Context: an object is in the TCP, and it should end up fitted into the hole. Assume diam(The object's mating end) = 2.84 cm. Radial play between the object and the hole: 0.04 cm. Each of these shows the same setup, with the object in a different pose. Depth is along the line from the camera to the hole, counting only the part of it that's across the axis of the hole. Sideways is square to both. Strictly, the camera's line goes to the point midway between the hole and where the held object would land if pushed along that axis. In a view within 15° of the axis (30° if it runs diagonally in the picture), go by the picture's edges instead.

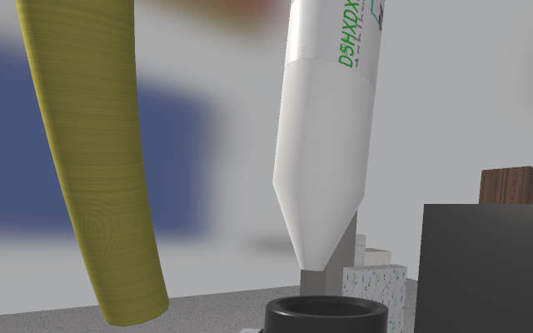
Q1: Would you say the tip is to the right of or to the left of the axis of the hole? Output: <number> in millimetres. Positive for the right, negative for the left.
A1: -6.6
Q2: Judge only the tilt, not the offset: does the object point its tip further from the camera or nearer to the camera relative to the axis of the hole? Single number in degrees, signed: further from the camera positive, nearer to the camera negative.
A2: 1

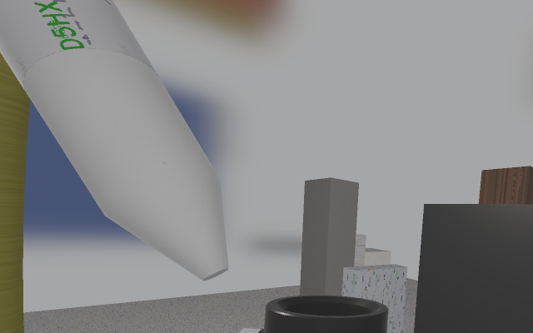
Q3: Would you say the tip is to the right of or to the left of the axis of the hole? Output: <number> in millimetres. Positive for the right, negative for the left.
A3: -33.0

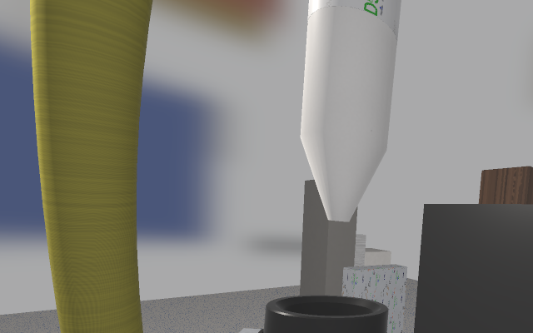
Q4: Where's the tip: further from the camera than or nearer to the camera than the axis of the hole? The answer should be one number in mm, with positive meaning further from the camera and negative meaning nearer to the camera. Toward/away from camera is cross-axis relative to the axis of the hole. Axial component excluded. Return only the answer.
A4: 5.1
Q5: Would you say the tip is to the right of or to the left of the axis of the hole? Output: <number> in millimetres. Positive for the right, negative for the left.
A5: 0.5
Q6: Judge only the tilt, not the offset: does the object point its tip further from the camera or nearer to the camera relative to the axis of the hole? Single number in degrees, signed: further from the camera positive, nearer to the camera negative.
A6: 7

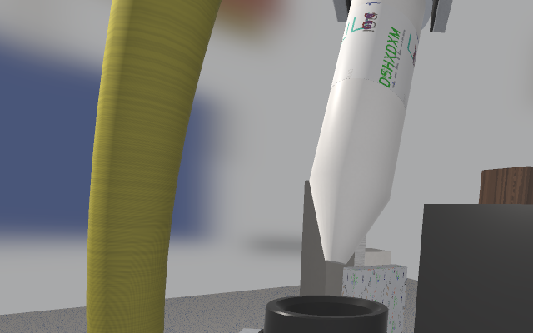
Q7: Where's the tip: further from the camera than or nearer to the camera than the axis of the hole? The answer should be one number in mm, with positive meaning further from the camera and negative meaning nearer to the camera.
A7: 3.5
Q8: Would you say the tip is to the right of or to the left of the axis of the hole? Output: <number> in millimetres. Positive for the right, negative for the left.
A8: 0.6
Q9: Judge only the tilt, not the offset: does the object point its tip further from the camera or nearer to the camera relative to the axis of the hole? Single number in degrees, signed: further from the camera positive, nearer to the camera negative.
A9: -8

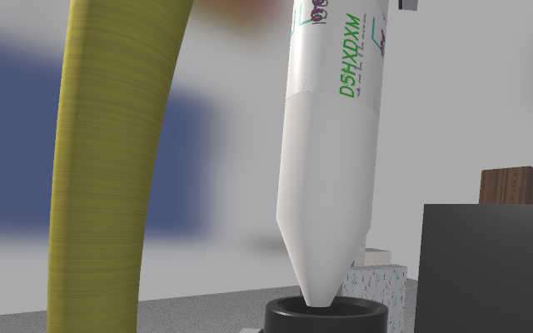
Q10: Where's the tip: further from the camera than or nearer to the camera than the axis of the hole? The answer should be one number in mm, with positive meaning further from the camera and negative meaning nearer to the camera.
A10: -3.8
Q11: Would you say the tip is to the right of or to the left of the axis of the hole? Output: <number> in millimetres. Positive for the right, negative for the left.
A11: -3.6
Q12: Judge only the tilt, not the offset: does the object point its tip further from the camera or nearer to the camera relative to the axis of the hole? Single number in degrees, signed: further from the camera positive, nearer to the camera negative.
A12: 0

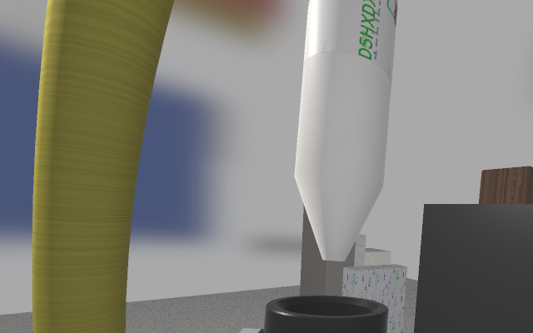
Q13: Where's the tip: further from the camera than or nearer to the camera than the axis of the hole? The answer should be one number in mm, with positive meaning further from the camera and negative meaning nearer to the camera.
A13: 0.0
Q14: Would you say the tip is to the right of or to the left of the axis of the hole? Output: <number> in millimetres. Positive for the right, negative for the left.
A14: 0.0
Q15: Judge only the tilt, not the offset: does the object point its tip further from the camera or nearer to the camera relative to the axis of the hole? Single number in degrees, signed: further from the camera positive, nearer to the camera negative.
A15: 0

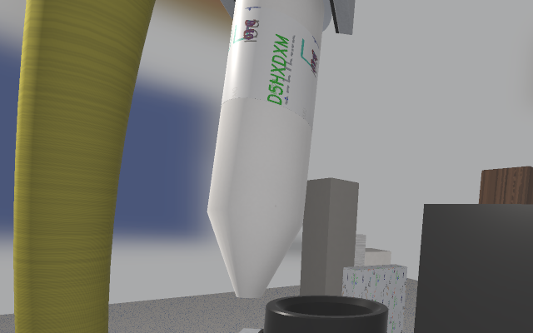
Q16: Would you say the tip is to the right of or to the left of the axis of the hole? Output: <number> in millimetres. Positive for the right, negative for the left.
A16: -25.0
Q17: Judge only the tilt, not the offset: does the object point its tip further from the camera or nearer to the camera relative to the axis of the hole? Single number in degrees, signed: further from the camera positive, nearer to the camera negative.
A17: -5
